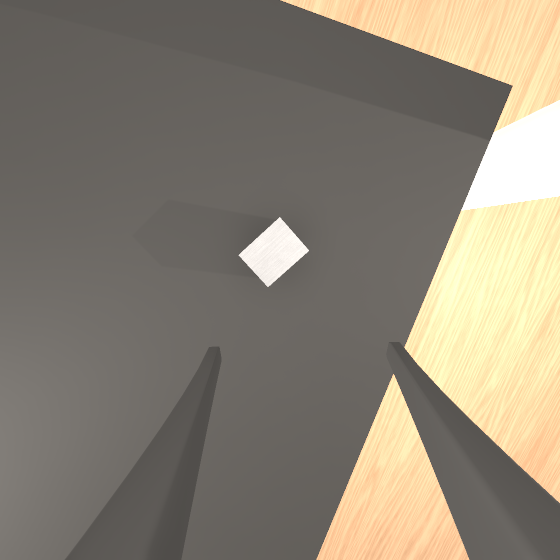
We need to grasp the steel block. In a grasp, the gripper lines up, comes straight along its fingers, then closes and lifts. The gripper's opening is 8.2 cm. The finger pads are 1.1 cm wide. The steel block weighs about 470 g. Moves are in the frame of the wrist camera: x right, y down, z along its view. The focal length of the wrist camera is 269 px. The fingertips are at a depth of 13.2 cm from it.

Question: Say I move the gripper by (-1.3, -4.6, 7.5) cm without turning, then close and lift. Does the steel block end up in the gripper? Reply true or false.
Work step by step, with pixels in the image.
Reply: Open fingertips: (224, 266) and (331, 263)
Their height above the table: 4.5 cm
Way in: clear.
Between the pads: nothing. They close 0.2 cm short of it.
Answer: false

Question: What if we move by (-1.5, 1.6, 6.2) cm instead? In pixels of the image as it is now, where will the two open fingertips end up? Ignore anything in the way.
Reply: (218, 351) and (332, 348)

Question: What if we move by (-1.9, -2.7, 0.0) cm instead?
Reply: (182, 298) and (348, 293)
